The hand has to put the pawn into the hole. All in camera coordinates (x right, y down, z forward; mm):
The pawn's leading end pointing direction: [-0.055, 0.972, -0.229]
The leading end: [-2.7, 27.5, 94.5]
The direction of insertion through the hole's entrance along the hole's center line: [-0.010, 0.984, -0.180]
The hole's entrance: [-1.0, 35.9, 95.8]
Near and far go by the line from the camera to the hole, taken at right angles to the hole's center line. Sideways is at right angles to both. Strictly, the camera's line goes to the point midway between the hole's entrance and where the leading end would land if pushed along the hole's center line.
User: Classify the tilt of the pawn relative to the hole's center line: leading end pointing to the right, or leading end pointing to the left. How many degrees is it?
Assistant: 3° left
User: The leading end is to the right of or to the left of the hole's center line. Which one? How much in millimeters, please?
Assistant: 1.8 mm left
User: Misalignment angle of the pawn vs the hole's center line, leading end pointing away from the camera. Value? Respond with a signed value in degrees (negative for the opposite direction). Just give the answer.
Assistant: -3
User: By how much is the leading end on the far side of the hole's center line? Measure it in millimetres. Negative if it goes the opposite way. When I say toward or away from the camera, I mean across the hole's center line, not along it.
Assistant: -2.8
